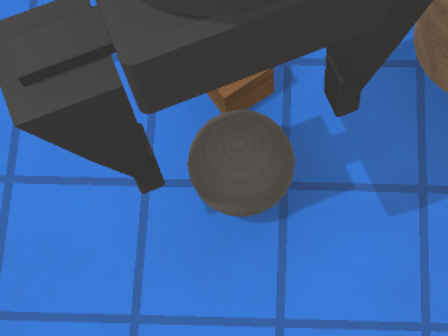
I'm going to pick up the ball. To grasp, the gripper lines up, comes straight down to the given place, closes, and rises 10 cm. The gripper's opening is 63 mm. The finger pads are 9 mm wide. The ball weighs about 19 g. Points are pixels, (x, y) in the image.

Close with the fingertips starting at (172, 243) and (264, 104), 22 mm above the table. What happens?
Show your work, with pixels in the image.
Way in: clear.
The fingers overlap it by 17 mm from their tips.
Width at the pads: 38 mm
Once gripped, the pads press on it about 10° from head-on.
Weight: about 19 g
Center of mass: (241, 163), 4 mm horizontally from the middle of where it's gripped
The pads can hold that.
Answer: It's held firmly, and lifts cleanly.
